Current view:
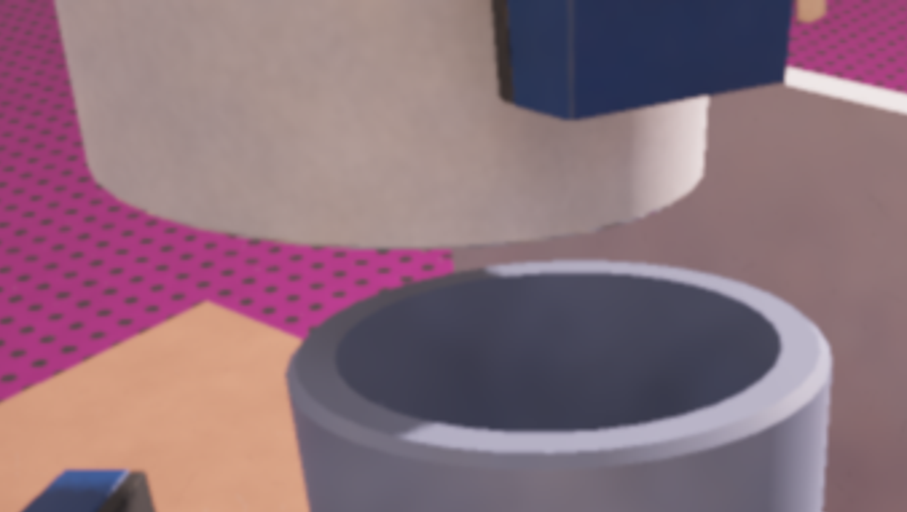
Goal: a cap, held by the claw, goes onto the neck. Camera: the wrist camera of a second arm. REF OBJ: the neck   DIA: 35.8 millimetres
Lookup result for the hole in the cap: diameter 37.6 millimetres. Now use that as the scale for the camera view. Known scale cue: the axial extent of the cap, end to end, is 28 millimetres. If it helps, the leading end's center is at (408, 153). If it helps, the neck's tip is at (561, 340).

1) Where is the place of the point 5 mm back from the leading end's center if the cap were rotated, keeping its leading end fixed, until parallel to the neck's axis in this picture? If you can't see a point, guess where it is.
(399, 77)
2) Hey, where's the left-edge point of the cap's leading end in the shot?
(96, 149)
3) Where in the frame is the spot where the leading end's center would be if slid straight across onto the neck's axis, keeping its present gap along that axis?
(553, 199)
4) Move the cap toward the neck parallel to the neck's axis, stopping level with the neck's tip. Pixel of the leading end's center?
(422, 282)
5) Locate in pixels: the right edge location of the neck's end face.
(812, 326)
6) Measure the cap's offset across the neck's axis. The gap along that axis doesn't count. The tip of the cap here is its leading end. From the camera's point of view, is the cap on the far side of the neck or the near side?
The far side
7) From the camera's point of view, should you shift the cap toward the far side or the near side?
The near side
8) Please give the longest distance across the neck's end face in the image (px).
525 px
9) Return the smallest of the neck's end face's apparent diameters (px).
189 px
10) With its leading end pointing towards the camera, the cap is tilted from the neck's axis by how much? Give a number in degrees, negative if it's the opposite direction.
-2
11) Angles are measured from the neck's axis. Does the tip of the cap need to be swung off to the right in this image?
Yes.
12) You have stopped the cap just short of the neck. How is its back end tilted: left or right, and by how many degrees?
Right, 3°
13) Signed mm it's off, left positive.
9.2 mm
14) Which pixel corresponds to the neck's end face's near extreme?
(584, 450)
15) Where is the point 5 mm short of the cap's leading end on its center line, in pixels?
(403, 78)
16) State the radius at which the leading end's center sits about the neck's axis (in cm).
1.64 cm
